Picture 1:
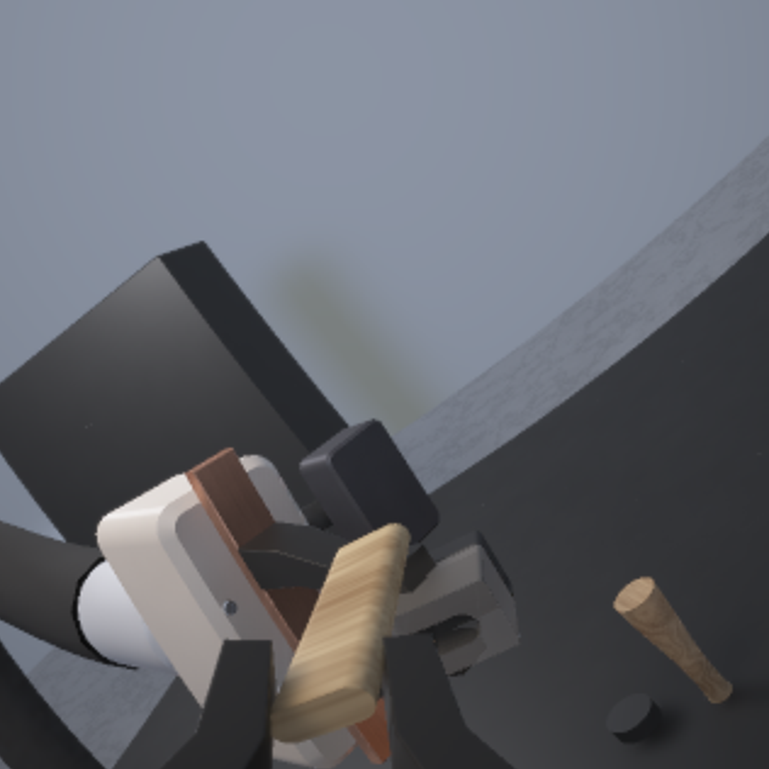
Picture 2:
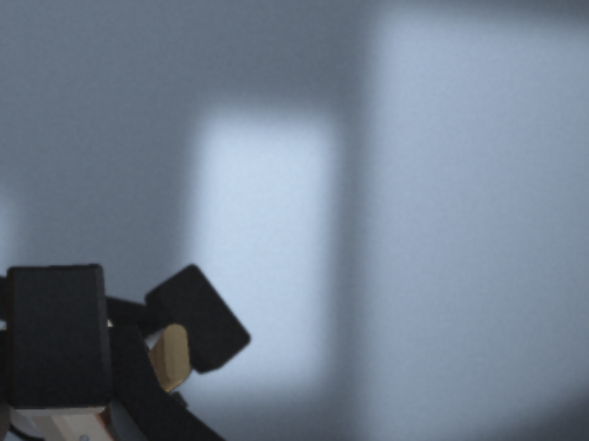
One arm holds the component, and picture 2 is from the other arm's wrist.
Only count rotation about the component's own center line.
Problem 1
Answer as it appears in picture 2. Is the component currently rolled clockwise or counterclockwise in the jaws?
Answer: Clockwise
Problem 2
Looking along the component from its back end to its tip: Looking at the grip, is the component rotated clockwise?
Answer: No
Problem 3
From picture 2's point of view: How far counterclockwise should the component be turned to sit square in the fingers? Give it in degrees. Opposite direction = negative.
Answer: 30
